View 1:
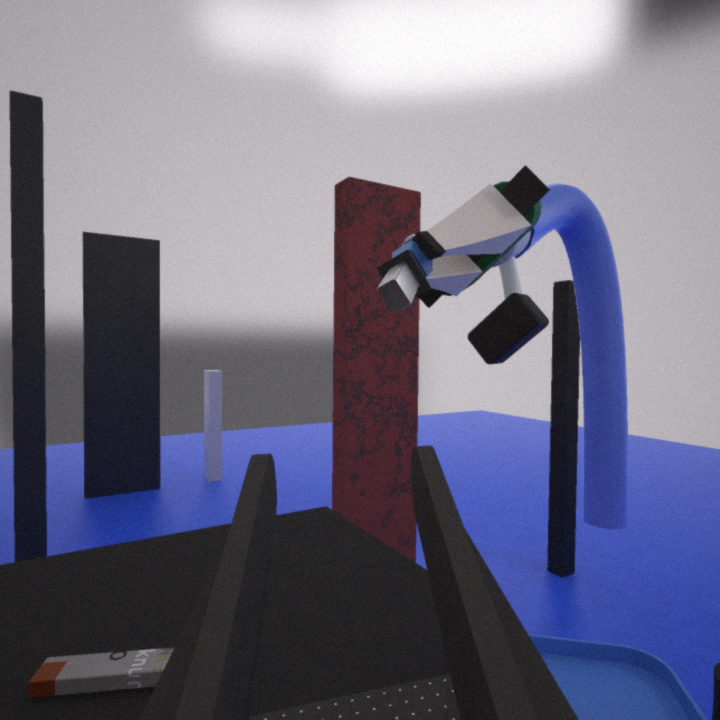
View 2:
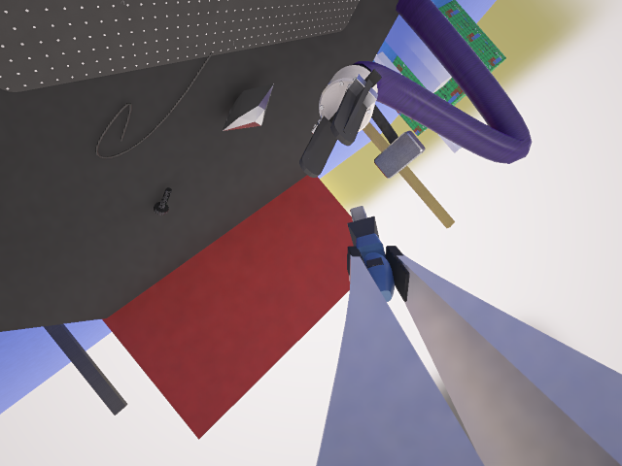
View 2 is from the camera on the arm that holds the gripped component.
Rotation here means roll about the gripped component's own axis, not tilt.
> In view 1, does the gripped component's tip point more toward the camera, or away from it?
toward
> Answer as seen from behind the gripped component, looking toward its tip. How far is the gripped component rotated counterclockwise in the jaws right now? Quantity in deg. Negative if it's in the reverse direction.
16.5
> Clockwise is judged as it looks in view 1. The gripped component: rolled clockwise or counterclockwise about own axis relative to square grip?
clockwise
